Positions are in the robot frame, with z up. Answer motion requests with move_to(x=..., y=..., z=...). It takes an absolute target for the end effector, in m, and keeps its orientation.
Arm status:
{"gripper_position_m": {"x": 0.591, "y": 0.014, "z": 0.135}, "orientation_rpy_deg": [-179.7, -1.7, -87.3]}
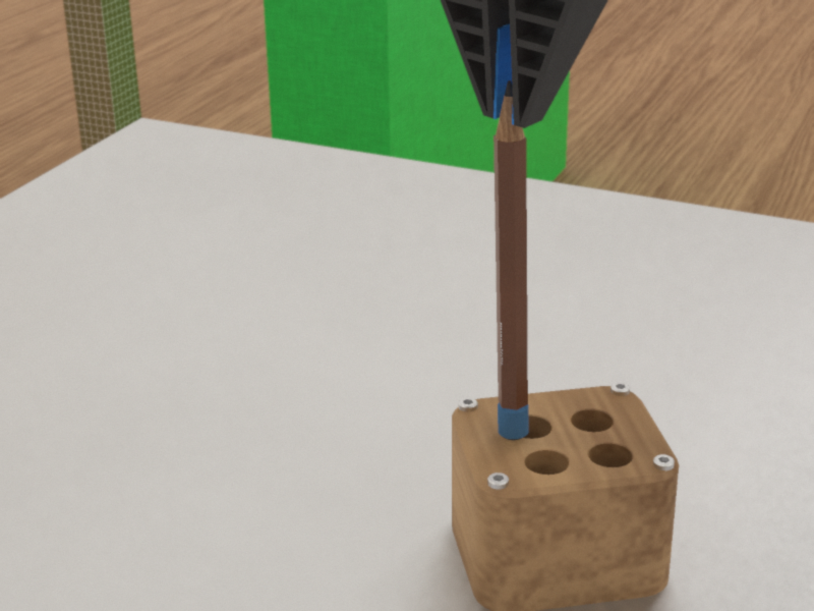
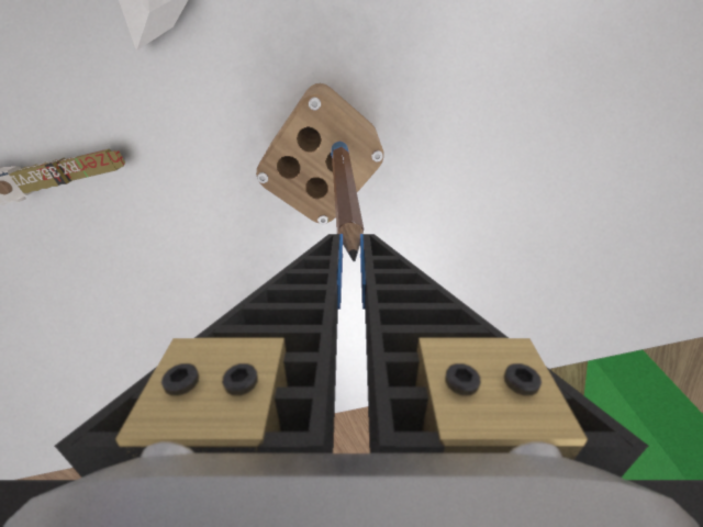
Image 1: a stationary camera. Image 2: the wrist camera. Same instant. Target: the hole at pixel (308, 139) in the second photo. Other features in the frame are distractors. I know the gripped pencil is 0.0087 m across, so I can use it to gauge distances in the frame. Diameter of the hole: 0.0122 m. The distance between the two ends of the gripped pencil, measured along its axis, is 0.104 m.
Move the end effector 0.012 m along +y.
move_to(x=0.591, y=0.026, z=0.135)

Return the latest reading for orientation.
[-179.7, -1.7, -87.3]
